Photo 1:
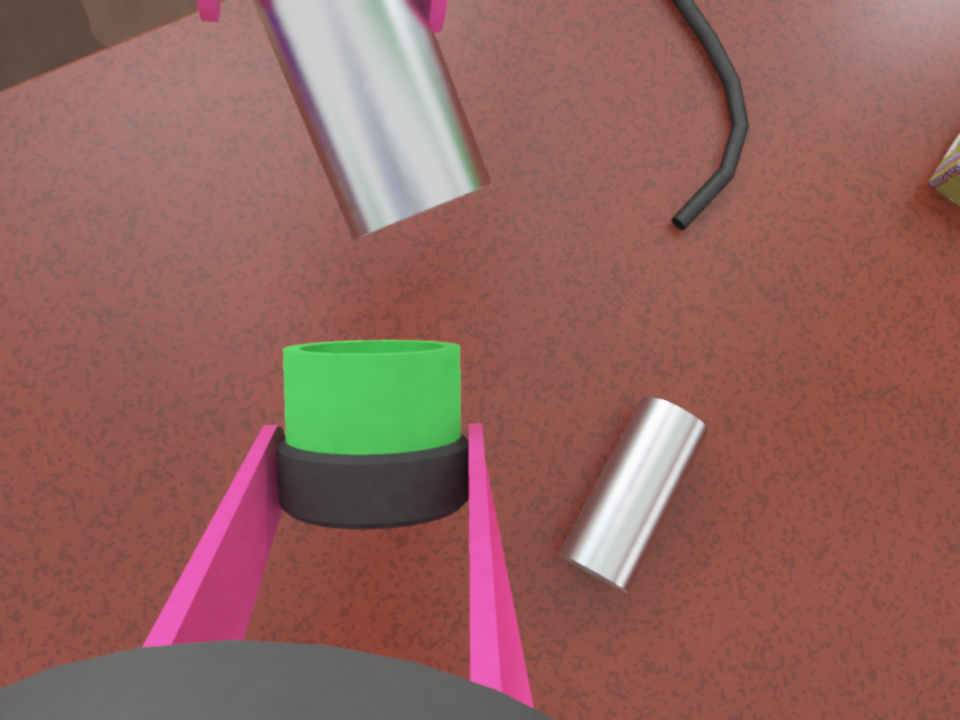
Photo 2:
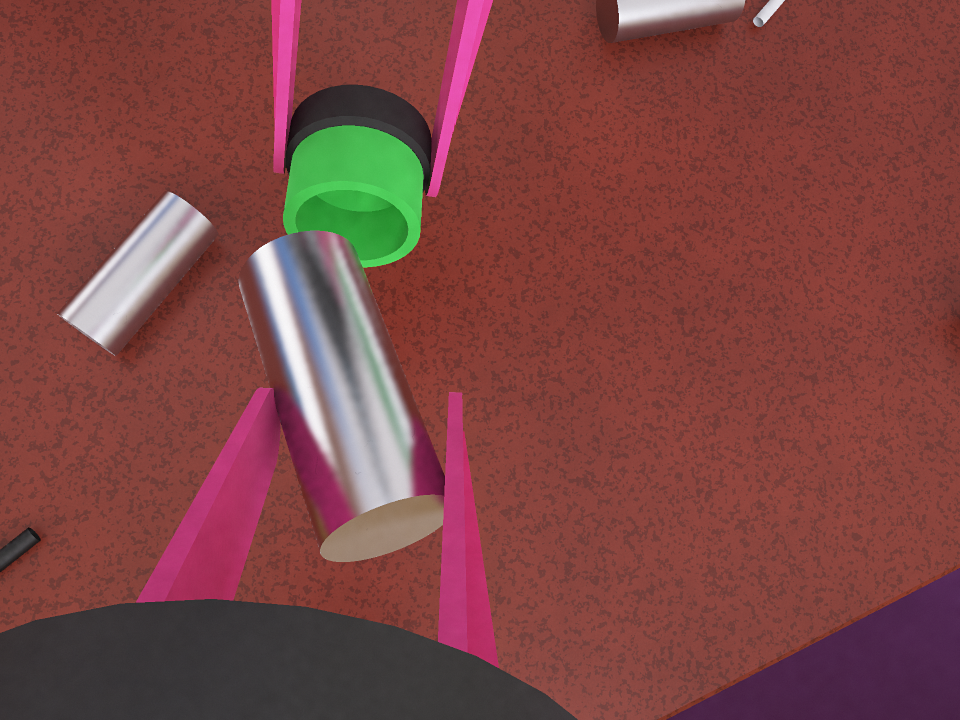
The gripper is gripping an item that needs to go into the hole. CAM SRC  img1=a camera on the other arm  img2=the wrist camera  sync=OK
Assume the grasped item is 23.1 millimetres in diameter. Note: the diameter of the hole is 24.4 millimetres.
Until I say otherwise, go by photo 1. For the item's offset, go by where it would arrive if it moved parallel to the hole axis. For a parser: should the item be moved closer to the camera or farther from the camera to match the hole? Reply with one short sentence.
It should be moved farther from the camera.

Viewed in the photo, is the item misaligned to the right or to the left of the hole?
Right

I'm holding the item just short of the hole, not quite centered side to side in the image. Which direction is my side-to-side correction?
Leftward.

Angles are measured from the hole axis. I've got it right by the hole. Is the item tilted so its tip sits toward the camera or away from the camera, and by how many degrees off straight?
Tip away from the camera, 3°

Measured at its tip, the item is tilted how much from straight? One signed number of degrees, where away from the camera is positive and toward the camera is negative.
+3°

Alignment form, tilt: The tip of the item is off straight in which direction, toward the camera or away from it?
The tip is off straight by 3° away from the camera.

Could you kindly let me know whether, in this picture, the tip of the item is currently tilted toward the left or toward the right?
The tip is tilted toward the right.

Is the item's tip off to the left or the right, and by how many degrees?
The right, 22°
